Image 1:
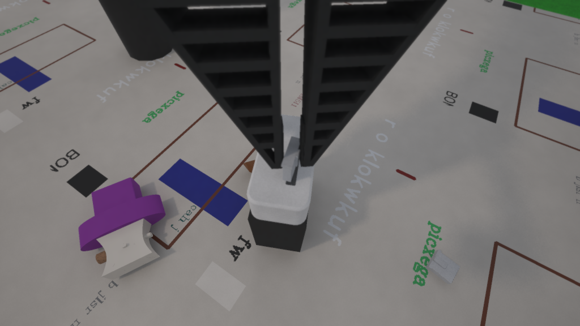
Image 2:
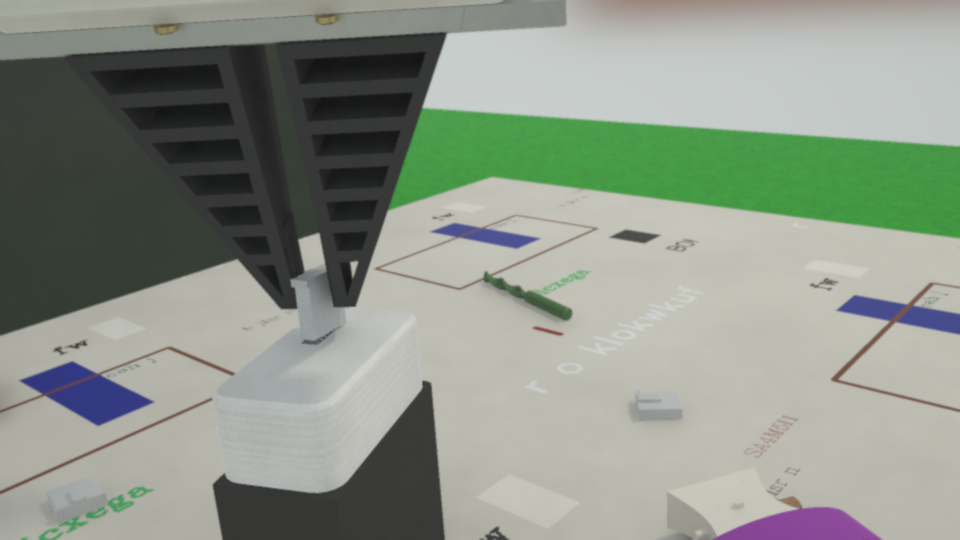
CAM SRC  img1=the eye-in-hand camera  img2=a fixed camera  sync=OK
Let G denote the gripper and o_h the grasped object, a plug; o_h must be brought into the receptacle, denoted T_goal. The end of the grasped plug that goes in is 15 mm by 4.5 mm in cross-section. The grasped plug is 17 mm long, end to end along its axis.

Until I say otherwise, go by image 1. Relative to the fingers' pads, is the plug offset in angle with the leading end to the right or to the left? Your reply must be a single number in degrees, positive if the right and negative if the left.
0

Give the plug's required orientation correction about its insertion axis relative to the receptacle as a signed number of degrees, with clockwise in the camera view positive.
-8°

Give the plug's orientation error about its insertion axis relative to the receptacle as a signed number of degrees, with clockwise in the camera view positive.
8°

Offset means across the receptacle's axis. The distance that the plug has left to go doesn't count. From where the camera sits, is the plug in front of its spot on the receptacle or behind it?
behind

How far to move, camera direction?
1.2 mm toward the camera.

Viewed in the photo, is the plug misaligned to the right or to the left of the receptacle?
Left

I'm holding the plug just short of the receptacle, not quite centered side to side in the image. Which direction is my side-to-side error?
Leftward.

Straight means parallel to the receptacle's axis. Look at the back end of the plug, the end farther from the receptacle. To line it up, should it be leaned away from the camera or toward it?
Away

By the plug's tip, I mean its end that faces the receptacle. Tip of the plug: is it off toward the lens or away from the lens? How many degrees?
Away from the lens, 2°

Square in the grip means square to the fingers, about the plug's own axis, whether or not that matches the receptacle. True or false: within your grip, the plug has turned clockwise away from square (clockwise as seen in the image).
True

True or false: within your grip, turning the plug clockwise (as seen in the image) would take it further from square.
True

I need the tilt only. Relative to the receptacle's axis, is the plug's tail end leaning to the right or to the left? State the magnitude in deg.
0 deg
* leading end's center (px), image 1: (290, 168)
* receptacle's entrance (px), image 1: (292, 172)
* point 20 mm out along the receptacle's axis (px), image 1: (294, 149)
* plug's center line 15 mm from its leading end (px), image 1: (291, 153)
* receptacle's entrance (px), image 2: (322, 332)
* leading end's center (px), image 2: (324, 330)
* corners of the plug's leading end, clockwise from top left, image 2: (300, 339), (333, 320), (347, 322), (314, 341)
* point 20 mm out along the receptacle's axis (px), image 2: (313, 262)
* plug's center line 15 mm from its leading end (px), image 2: (318, 276)
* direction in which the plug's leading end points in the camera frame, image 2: [0.06, 0.96, 0.29]
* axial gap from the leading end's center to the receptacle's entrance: 1.1 mm
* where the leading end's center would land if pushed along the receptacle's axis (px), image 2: (324, 334)
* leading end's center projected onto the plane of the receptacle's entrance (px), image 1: (290, 169)
